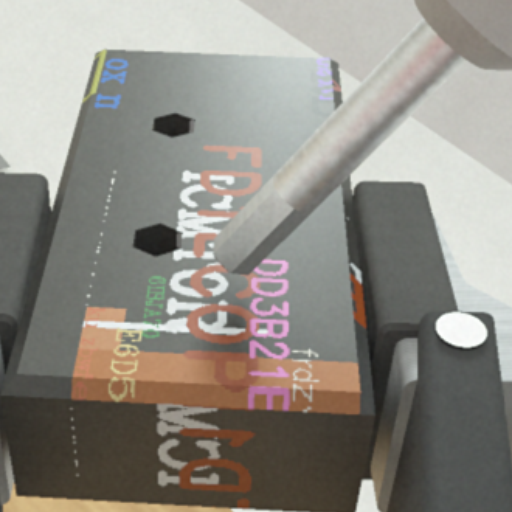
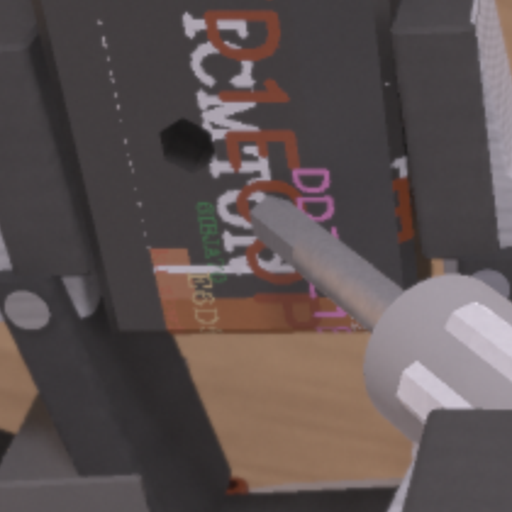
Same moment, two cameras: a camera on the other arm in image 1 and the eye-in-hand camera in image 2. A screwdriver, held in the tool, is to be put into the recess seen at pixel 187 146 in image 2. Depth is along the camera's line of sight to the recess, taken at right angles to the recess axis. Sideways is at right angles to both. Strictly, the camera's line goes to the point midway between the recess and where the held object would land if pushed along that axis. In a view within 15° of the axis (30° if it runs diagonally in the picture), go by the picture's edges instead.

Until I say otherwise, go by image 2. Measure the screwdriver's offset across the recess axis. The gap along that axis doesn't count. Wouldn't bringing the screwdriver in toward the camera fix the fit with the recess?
Yes
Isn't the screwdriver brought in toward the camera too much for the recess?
No
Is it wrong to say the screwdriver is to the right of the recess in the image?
No
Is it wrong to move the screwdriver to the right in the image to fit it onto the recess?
Yes
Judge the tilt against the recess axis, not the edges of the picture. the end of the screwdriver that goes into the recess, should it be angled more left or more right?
right
